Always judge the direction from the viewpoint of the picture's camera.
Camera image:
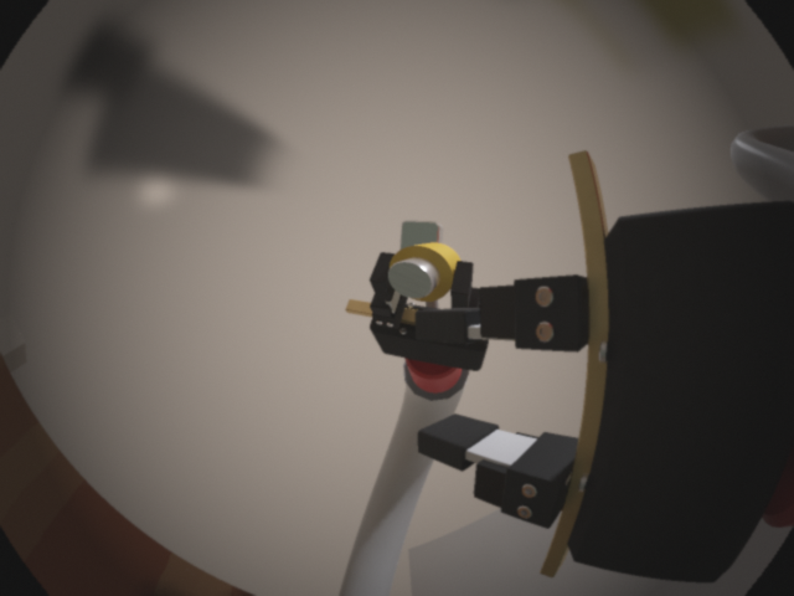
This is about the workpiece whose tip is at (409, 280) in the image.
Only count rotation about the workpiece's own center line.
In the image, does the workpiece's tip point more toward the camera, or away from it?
Toward
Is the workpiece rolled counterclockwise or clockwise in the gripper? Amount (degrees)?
Clockwise, 15°
